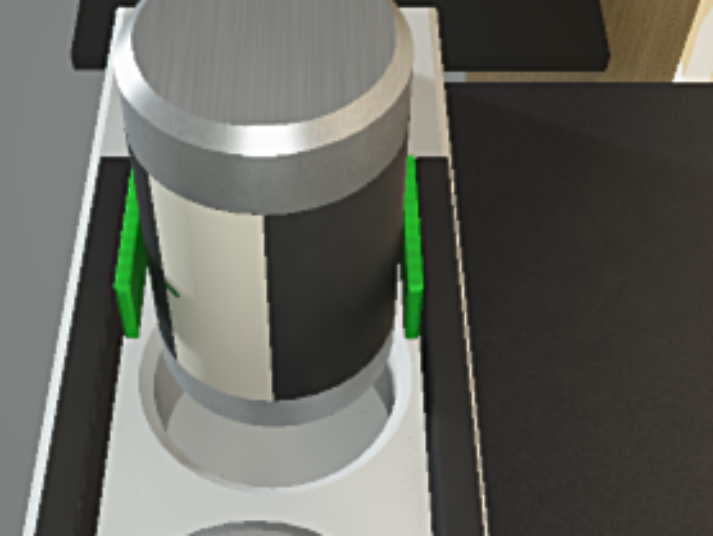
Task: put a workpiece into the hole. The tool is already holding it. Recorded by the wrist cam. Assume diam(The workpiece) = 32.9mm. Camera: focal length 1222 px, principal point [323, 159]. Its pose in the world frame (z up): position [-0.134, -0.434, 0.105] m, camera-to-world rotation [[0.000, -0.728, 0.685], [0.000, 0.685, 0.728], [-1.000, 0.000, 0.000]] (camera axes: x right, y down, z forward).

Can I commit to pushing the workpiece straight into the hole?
Yes. It's lined up and straight, so slide it straight in.
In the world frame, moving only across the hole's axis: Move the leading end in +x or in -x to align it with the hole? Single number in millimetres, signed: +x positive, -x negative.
0
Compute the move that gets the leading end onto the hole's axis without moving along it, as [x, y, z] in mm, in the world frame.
[-0.1, 0.0, 0.6]
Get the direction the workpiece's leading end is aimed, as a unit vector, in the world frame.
[0.00, 1.00, 0.00]
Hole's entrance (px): [275, 369]
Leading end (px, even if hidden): [278, 332]
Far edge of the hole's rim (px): [271, 272]
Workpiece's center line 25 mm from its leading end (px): [272, 218]
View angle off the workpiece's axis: 35°
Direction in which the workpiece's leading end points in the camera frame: [0.00, 0.69, 0.73]
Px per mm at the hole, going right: 6.8
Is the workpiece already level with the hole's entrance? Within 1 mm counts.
No
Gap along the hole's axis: 9 mm
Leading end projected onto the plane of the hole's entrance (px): [279, 368]
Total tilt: 0°
